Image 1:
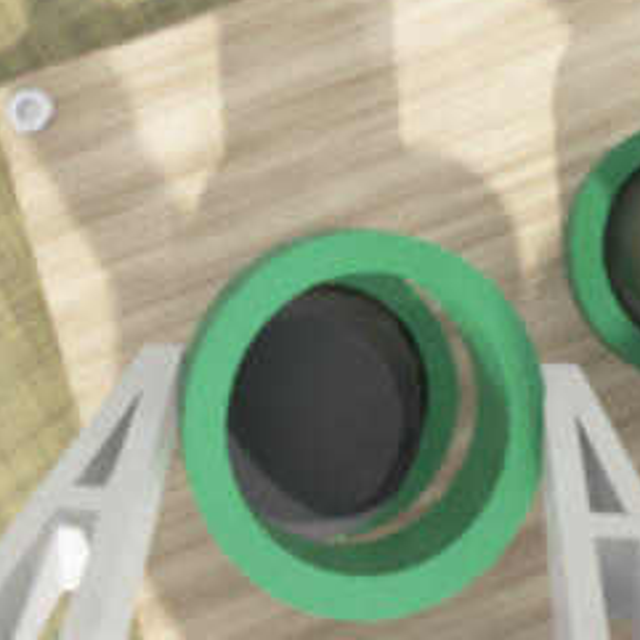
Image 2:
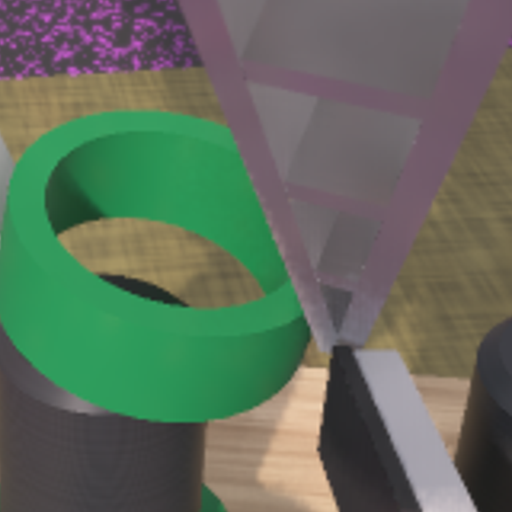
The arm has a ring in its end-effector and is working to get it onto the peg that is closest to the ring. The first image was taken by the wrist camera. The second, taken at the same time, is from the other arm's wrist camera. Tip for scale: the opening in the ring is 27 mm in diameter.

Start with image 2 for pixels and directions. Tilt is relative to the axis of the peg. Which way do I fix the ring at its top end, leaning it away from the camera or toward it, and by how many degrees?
Away from the camera, 8°

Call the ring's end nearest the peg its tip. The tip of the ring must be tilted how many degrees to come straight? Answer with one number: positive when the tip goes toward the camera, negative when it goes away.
+8°

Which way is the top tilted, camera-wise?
Toward the camera.

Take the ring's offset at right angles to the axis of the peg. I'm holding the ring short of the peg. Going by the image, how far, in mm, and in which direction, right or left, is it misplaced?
5 mm, right

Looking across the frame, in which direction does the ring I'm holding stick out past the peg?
To the right.

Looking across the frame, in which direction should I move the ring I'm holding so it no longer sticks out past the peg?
To the left.

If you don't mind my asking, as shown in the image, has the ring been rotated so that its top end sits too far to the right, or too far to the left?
Its top end sits 10° too far to the right.

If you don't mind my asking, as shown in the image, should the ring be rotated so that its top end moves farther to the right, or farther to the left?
Its top end should move 10° farther to the left.
